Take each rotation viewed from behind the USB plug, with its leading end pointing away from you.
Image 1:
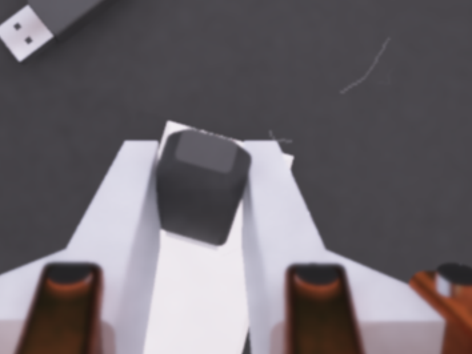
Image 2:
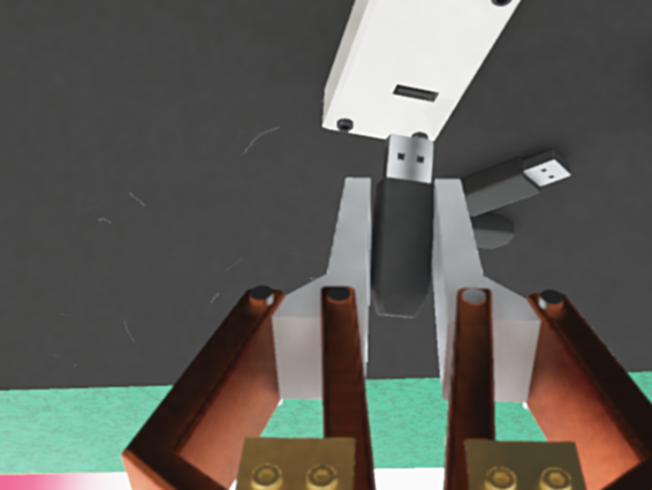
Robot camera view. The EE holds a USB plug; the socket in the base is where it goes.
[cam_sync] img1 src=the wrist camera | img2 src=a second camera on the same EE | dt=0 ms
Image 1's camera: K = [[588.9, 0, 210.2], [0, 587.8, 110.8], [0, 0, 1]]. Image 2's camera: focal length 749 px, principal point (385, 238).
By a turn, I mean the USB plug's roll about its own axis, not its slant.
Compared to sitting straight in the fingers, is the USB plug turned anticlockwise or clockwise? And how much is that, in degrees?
15° clockwise
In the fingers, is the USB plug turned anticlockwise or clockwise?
clockwise
